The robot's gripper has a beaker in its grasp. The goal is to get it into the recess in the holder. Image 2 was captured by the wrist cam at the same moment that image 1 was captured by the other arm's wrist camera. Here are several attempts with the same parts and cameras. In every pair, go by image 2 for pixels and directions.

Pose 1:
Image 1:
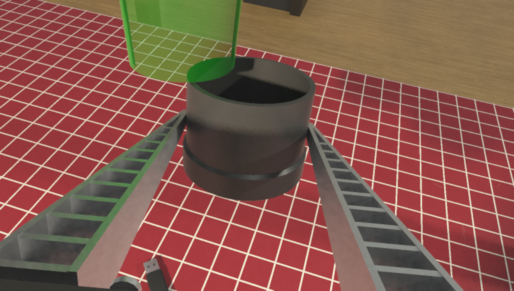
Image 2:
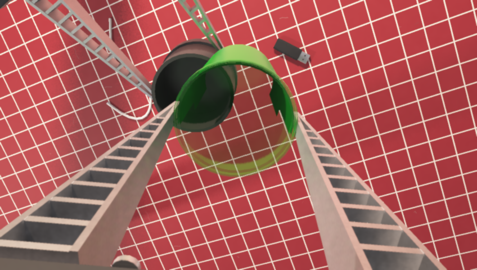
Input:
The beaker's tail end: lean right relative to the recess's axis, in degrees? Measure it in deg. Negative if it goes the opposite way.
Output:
-1

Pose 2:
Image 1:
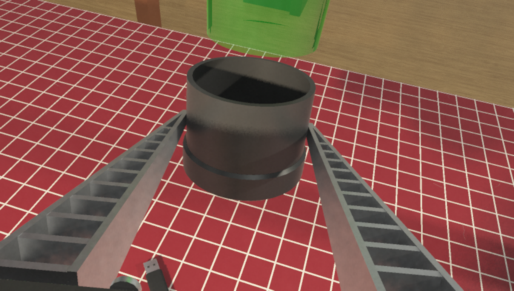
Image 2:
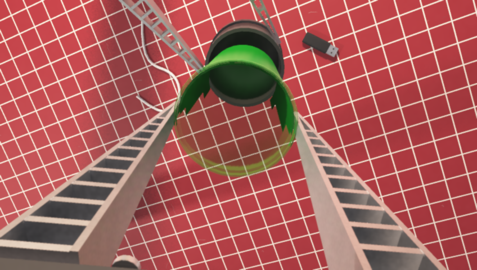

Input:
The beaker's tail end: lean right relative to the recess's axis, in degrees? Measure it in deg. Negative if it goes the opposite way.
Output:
-1

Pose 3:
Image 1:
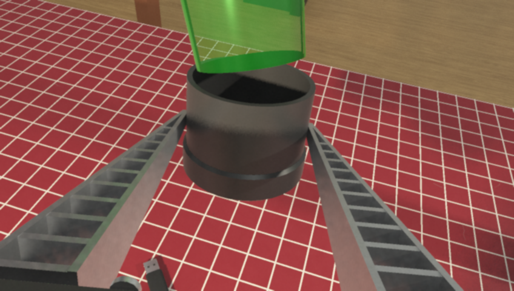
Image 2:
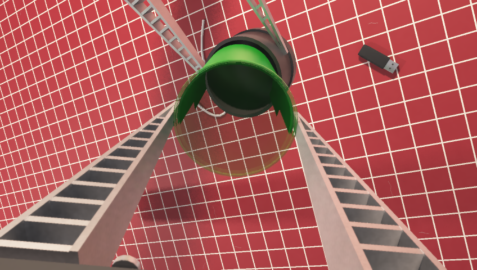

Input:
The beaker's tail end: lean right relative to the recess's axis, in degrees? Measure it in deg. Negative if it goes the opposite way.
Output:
17

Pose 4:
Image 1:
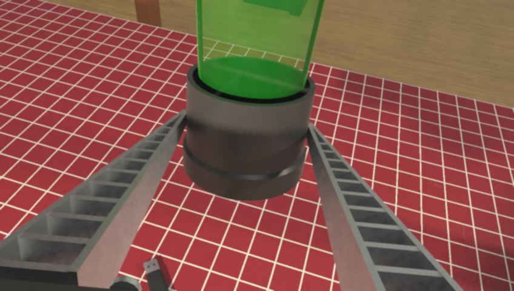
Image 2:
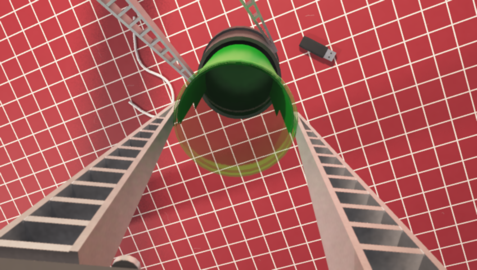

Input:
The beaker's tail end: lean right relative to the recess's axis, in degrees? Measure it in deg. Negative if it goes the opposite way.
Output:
0
